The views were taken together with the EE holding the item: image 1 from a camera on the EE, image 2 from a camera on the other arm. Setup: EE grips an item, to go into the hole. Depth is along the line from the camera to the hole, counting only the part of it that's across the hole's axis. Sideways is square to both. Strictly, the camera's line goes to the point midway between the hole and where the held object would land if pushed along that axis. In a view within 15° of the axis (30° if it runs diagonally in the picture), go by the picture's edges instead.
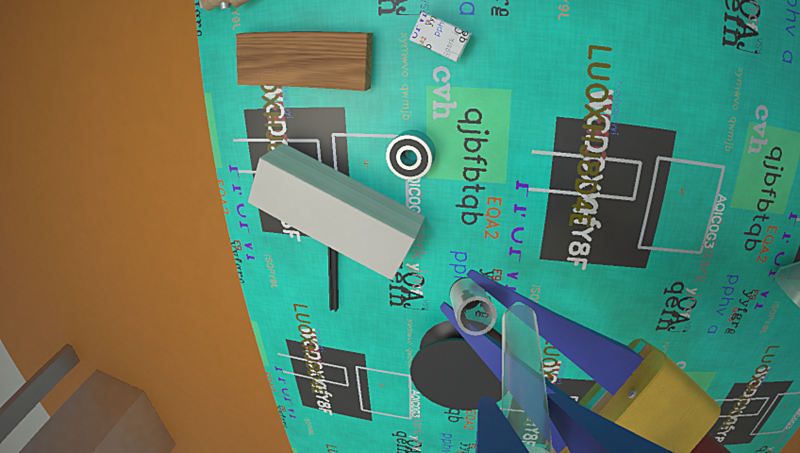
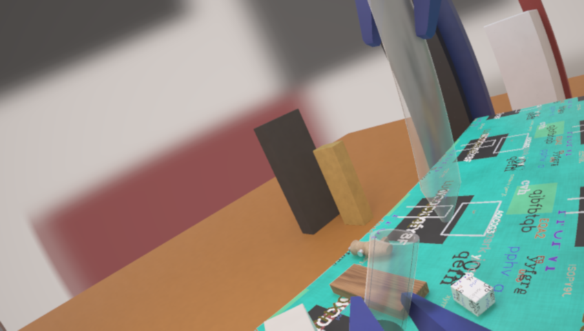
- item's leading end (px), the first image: [518, 305]
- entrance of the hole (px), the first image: [476, 316]
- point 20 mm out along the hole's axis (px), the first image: [482, 329]
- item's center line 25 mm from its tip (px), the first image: [520, 335]
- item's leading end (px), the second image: [446, 220]
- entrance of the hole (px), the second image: [394, 236]
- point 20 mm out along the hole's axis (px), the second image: [398, 182]
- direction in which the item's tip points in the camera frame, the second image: [0.28, 0.96, 0.10]
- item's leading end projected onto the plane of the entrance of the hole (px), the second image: [444, 241]
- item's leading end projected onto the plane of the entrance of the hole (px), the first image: [514, 300]
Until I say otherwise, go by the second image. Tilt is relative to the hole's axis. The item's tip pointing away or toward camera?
away
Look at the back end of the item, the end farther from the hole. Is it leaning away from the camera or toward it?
Toward it
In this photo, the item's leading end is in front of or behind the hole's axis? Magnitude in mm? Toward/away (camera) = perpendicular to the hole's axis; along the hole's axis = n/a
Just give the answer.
1.8 mm in front
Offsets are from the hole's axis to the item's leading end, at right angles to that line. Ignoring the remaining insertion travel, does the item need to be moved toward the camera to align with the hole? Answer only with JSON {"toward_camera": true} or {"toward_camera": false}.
{"toward_camera": false}
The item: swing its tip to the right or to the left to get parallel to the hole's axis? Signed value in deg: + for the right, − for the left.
-15
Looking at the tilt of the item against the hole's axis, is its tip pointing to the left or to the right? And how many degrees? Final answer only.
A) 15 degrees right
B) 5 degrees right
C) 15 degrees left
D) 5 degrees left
A
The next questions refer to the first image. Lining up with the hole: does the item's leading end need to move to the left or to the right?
left
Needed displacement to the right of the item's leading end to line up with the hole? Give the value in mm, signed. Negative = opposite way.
-17.3
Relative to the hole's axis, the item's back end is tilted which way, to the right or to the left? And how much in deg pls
10 degrees left
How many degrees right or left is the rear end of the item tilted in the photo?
10° left.
